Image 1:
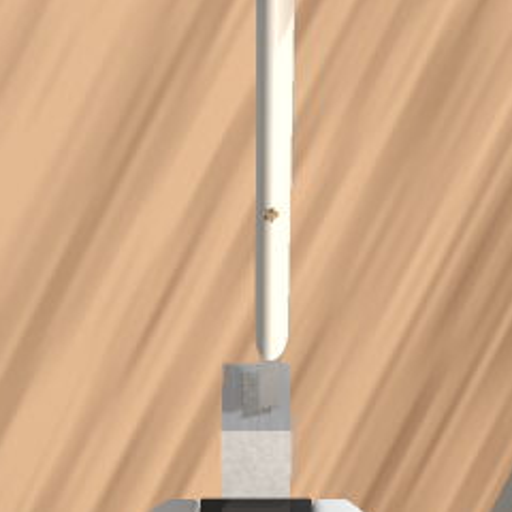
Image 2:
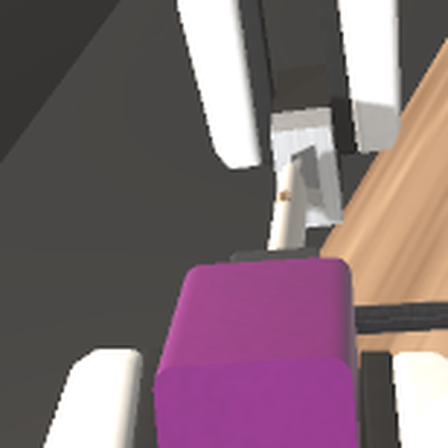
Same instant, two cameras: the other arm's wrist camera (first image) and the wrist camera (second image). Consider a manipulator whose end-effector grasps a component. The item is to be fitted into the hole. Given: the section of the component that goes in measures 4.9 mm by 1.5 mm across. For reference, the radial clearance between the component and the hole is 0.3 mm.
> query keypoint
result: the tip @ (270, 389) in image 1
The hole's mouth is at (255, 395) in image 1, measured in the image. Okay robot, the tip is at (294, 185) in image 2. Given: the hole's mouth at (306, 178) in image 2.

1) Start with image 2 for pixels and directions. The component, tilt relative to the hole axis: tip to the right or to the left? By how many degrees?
Right, 1 deg
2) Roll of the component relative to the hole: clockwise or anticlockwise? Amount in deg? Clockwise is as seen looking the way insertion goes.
Clockwise, 3 deg
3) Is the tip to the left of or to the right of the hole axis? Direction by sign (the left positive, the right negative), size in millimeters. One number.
1.0
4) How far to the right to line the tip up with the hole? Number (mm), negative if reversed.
1.0
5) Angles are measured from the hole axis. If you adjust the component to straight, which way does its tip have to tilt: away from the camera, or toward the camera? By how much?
Toward the camera, 4 degrees
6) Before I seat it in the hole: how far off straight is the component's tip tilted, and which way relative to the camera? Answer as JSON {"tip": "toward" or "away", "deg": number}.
{"tip": "away", "deg": 4}
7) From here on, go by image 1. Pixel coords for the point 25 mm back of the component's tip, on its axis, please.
(274, 94)
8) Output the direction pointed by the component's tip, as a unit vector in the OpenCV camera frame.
[0.00, 0.85, 0.53]
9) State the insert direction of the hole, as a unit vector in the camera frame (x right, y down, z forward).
[0.00, 0.88, 0.48]
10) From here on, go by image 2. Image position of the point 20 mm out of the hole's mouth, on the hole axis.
(304, 256)
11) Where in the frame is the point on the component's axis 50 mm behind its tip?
(270, 383)
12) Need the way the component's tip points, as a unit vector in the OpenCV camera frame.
[0.04, -0.13, 0.99]
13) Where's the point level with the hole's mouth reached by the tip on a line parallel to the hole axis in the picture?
(294, 184)
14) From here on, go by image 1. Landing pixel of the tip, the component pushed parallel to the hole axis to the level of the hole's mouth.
(270, 392)
